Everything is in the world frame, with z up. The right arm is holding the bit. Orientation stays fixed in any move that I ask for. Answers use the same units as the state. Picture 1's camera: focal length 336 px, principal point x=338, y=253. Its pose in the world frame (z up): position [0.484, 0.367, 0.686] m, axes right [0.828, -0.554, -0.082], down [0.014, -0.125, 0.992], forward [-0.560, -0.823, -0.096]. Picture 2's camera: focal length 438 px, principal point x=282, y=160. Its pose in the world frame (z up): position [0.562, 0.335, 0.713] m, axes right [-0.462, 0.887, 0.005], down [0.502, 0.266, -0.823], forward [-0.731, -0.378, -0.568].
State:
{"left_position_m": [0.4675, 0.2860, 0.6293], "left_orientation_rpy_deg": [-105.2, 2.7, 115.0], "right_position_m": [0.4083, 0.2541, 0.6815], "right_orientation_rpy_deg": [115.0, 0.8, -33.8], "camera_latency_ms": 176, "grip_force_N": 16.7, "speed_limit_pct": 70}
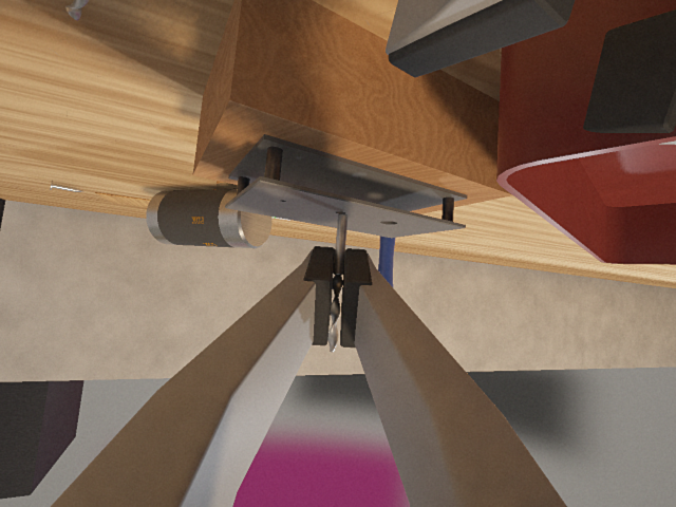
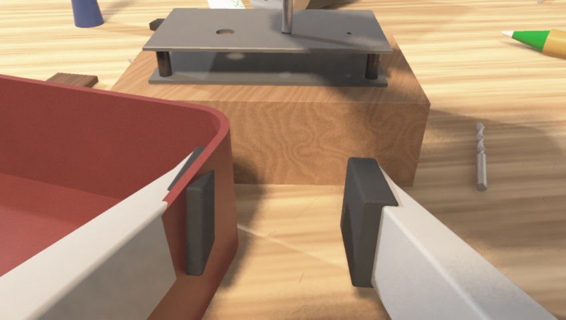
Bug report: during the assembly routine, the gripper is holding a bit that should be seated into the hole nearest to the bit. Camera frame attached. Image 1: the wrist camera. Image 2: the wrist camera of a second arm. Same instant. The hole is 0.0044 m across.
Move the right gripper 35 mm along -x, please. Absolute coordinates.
[0.3733, 0.2541, 0.6815]
